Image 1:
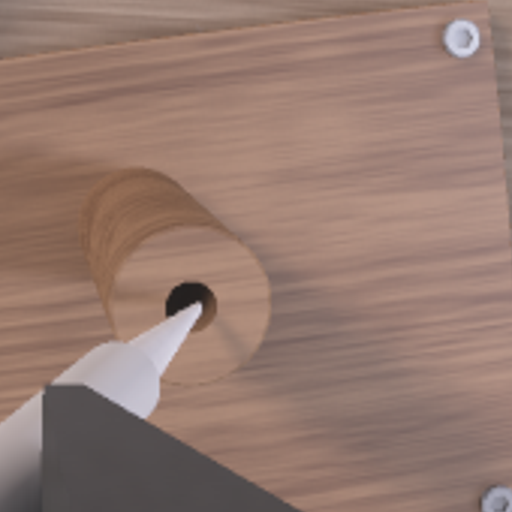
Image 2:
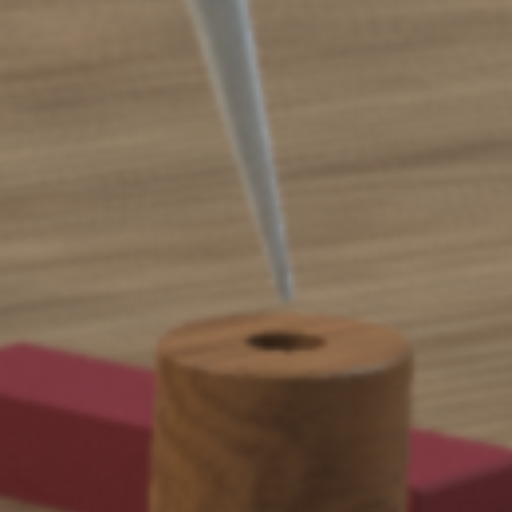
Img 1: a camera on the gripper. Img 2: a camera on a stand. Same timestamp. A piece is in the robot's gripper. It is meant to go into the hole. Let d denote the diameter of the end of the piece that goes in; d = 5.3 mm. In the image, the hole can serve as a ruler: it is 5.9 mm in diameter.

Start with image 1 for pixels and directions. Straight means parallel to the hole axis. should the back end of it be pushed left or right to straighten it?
right
